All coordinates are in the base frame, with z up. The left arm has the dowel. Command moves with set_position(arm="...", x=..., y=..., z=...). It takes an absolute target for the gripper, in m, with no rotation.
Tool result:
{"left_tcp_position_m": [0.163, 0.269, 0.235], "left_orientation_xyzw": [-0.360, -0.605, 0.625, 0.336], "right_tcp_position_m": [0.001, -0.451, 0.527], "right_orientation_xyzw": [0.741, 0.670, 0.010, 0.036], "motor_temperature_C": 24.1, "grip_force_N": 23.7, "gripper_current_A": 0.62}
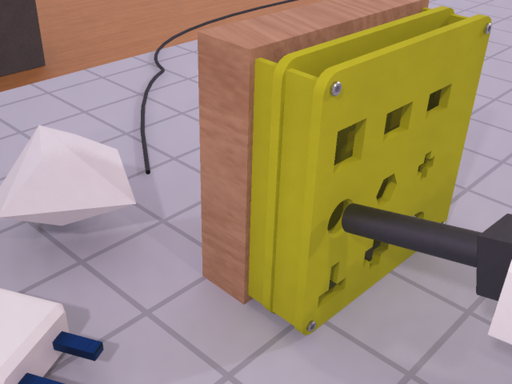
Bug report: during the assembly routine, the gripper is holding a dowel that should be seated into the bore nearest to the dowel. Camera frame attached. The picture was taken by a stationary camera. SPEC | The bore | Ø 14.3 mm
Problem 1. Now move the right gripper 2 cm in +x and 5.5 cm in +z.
set_position(arm="right", x=0.021, y=-0.451, z=0.582)
